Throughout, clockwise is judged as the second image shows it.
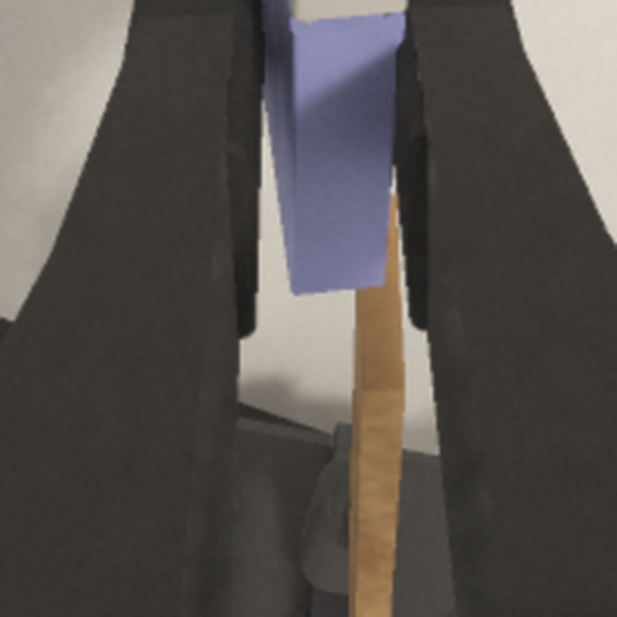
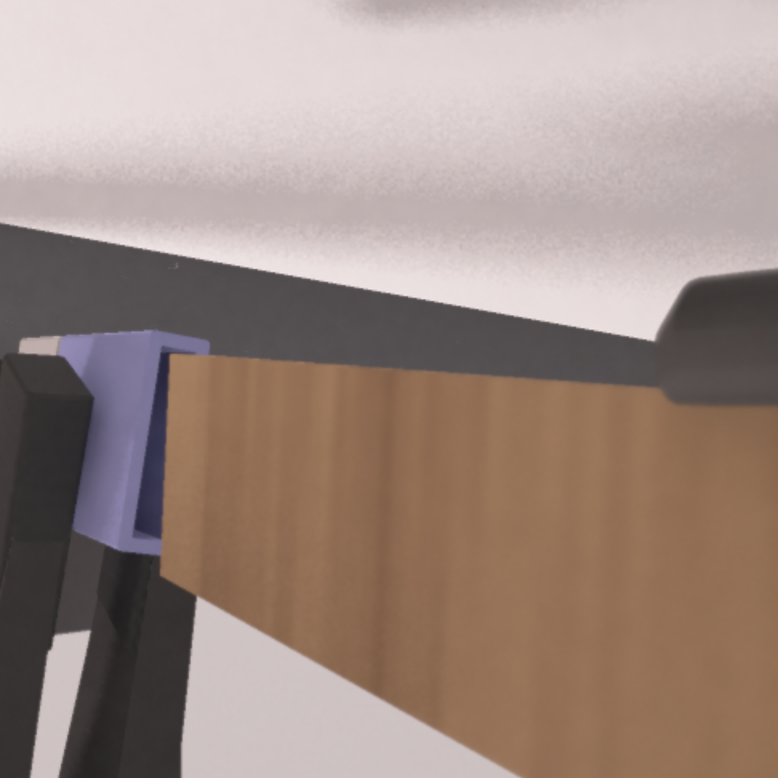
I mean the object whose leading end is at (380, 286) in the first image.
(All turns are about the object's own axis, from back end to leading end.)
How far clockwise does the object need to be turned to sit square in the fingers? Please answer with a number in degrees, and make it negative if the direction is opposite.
-9
